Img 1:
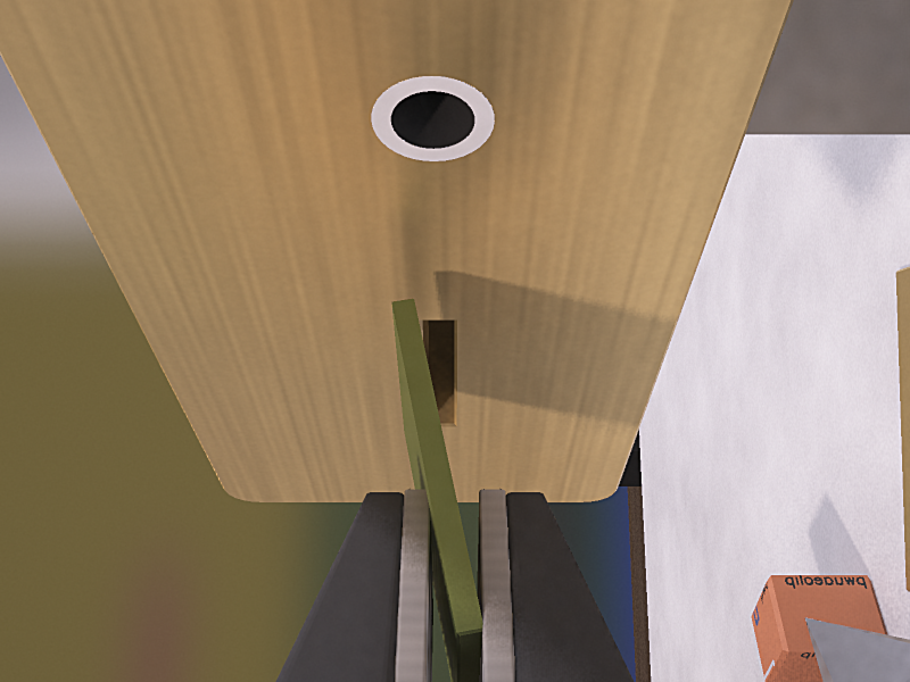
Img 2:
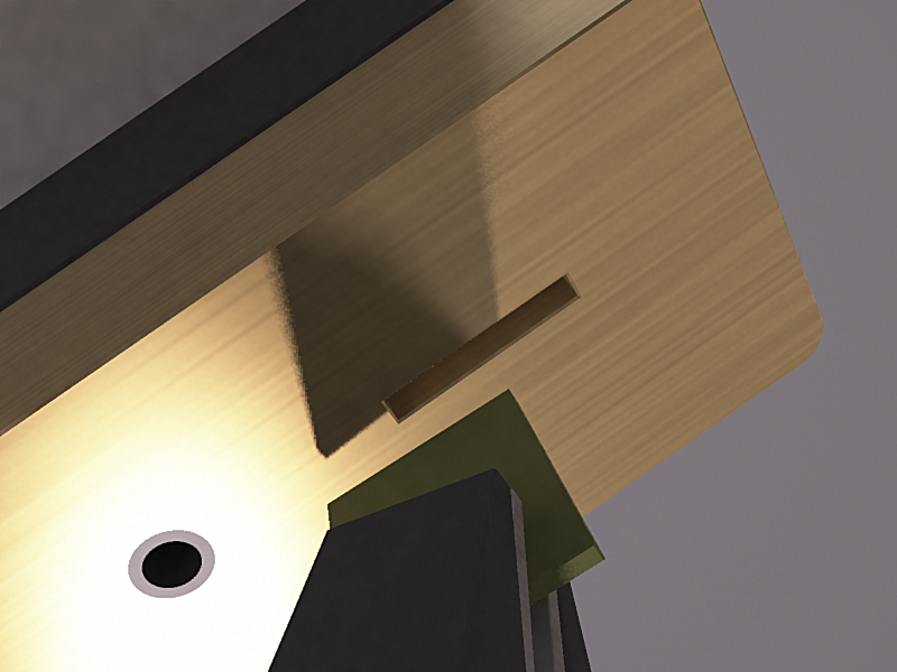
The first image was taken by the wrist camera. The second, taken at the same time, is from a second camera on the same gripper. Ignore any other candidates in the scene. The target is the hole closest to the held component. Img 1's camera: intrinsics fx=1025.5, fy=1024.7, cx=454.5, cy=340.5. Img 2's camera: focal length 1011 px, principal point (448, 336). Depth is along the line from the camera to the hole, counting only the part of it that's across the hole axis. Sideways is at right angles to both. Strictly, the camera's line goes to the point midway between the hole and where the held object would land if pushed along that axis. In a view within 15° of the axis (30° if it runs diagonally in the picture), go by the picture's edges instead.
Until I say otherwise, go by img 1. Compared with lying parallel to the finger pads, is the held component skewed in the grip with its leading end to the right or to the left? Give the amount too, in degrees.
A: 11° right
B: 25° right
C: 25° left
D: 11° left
D

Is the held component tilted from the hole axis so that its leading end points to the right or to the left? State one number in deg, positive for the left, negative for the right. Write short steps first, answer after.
Leading end at (408, 369)
30 mm back along its center line: (465, 657)
If it were straight, that would be at (400, 671)
The difference has a component of 64.5 px to the right
At about 11.58 px/mm, that's 64.5 / 11.58 = 5.6 mm
Its back end leans asin(5.6 / 30) = 11° that way, so its leading end points to the left
Answer: 11

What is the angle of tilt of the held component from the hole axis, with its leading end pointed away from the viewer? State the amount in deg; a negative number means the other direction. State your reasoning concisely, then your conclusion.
If it were straight, the held component would be seen about 61° from end-on
It's seen about 57° from end-on
Its back end leans 61 - 57 = 4° toward the viewer, so its leading end points away from the viewer
Answer: 4

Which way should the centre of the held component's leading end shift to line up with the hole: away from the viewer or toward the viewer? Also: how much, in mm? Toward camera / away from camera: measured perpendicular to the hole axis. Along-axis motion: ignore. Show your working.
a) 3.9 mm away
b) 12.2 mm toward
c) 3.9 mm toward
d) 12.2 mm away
Img 1: leading end at (408, 369), hole at (439, 378)
Img 2: leading end at (422, 452), hole at (482, 348)
Let g be the gap along the axis, d the offset away from img 1's camera, and s the offset to the right in img 1
s ≈ -3.4 mm
In img 1 it looks -0.8 mm out along the axis: 0.88 g + 0.47 d + 0.01 s = -0.8
In img 2 it looks -12.4 mm across the axis (right is positive): 0.99 d + 0.1 s = -12.4
Solving: g = 5.6 mm, d = -12.2 mm
Answer: d

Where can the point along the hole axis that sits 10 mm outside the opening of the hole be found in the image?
(439, 458)

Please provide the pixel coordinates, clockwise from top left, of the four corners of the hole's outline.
(422, 321), (454, 321), (454, 425), (427, 425)

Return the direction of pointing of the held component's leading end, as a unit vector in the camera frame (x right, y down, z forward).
[-0.19, -0.81, 0.56]

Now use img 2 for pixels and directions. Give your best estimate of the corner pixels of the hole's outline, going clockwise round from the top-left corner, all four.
(384, 402), (566, 275), (578, 296), (399, 421)

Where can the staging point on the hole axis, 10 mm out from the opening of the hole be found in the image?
(515, 390)

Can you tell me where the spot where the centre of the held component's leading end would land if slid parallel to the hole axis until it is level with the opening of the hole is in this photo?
(407, 426)

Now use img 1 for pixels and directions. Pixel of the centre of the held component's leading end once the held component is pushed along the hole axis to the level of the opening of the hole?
(409, 323)

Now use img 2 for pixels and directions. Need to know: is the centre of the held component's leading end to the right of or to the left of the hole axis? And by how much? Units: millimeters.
left, 12.2 mm

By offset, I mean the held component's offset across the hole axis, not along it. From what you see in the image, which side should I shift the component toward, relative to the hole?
The right
